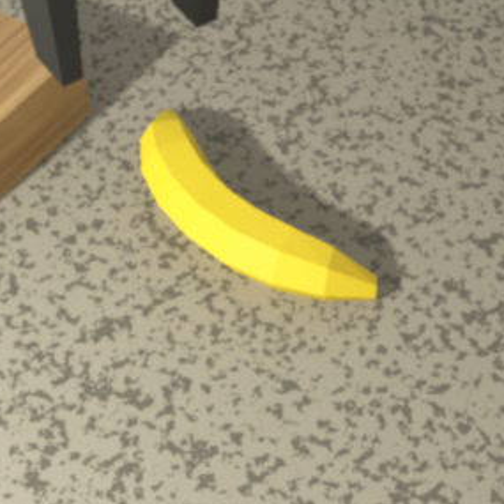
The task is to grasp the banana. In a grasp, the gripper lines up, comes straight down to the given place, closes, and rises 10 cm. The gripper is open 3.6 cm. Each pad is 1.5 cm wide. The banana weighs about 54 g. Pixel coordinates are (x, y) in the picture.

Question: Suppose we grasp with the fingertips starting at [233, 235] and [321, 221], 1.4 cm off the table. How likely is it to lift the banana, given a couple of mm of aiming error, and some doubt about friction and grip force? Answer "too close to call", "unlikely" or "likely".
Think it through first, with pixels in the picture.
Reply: Way in: a finger hits the banana at [229, 207].
Answer: unlikely
